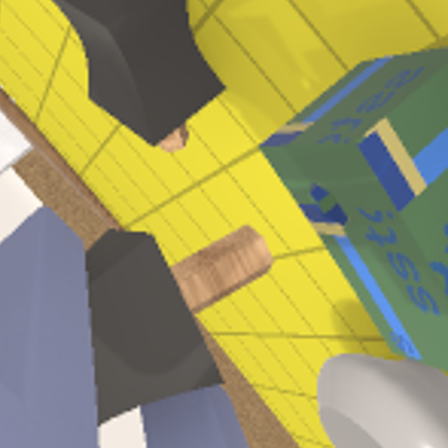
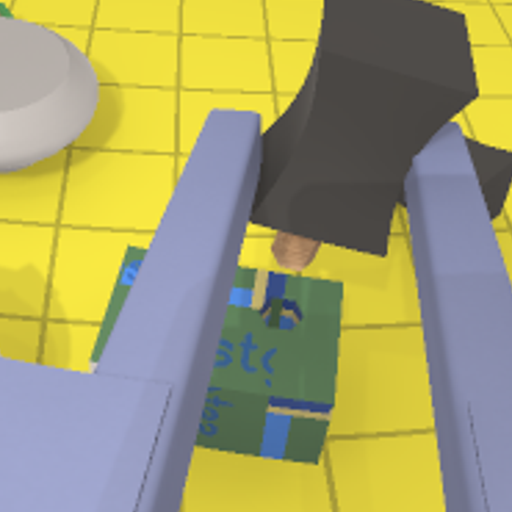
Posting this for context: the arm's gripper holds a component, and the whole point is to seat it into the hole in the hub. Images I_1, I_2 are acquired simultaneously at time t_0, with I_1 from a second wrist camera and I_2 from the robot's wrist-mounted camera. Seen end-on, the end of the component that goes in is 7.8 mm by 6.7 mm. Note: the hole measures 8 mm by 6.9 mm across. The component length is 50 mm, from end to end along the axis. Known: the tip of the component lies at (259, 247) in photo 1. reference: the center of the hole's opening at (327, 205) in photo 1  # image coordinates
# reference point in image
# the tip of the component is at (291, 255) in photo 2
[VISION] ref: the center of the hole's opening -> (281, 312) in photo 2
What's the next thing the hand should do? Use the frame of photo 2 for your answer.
Tilt the component's tail end 11° left, pivoting on its leading end. Shift the component 5.0 mm toward the camera. Then push it straight in.
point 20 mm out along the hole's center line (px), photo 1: (224, 295)
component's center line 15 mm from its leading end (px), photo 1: (171, 297)
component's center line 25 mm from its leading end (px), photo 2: (339, 157)
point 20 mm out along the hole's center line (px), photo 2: (293, 239)
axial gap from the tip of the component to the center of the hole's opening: 10.4 mm
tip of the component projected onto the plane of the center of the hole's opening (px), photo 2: (285, 291)
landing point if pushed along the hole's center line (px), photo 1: (309, 203)
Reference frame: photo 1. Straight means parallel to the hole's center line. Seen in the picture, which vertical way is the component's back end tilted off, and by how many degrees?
Up, 11°
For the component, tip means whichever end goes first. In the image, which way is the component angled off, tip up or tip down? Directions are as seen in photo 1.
Tip down
